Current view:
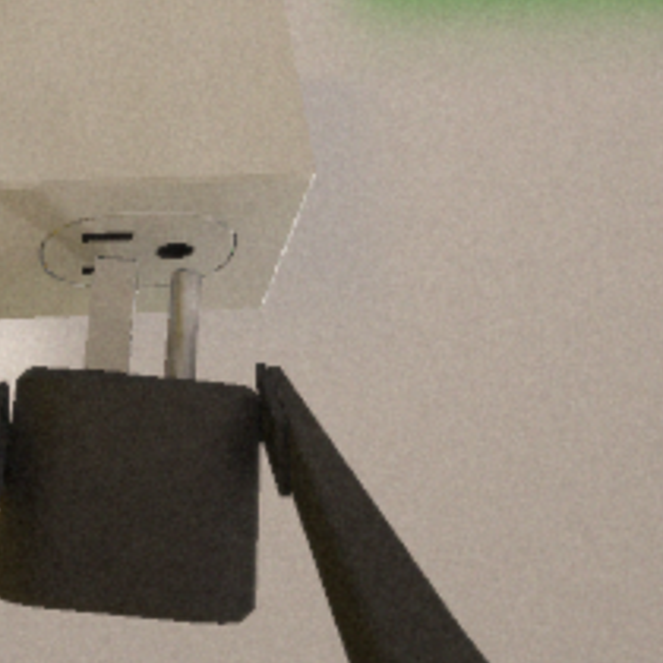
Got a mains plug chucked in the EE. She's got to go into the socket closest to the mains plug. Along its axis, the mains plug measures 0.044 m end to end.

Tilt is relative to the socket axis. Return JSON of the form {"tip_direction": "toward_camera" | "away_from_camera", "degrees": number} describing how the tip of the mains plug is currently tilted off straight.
{"tip_direction": "toward_camera", "degrees": 13}
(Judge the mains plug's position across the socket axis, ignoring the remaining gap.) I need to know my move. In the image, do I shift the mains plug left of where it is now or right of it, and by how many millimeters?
Left of it, 1.7 mm
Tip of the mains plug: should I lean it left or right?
Left.
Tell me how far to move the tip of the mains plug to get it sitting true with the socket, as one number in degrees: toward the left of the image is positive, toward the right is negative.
9°
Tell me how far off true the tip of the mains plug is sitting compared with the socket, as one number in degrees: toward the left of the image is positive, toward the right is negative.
-9°
